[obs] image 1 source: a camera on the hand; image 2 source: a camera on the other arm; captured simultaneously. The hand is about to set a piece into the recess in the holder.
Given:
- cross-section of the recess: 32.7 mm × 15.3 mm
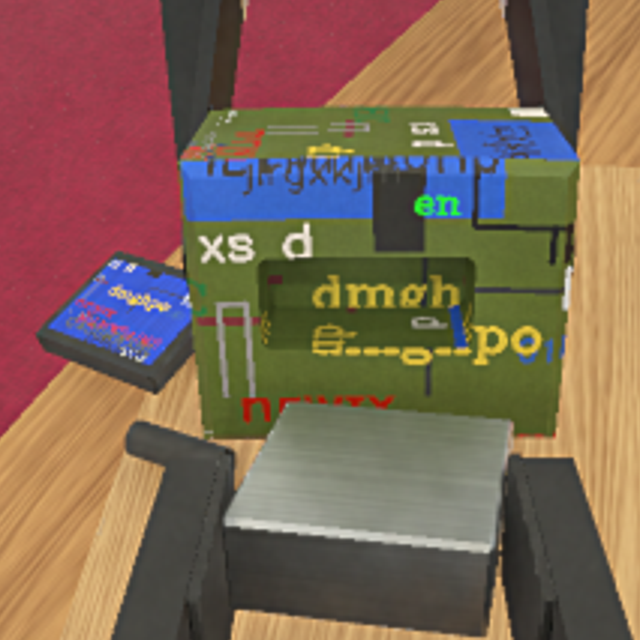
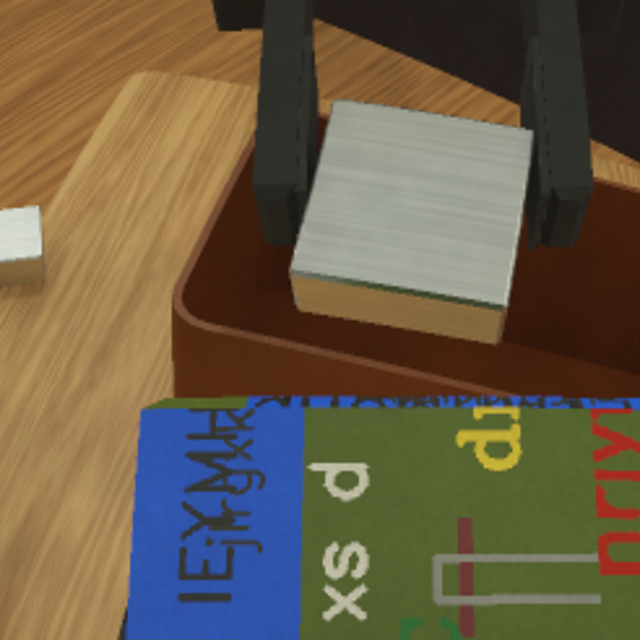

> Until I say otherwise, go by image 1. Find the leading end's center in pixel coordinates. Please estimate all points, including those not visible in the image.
(398, 450)

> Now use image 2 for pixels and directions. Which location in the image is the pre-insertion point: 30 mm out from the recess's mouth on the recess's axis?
(428, 248)

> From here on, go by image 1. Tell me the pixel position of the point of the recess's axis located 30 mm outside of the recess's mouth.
(366, 397)

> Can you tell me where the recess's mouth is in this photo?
(366, 303)

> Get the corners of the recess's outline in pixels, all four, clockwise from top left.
(256, 258), (476, 257), (472, 348), (261, 350)

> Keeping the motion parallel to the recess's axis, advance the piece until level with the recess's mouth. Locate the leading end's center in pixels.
(393, 364)

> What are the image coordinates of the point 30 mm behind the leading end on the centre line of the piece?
(354, 580)

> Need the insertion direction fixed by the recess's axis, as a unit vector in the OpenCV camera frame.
[0.00, -0.59, 0.81]

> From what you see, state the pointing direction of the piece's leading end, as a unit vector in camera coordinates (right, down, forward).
[0.19, -0.54, 0.82]

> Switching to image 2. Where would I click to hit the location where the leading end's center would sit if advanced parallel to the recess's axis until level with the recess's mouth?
(397, 485)

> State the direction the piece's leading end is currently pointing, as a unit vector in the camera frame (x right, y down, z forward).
[-0.19, 0.96, -0.22]

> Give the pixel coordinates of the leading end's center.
(396, 310)

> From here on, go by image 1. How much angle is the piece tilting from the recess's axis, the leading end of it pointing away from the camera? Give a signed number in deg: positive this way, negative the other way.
3

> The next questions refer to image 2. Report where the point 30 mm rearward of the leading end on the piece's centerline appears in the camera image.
(433, 135)

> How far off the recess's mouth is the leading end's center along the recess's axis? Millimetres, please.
25.9 mm

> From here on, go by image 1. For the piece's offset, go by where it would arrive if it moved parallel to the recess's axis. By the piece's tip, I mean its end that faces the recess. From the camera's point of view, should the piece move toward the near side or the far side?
Toward the near side.

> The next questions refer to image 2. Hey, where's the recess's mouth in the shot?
(430, 459)
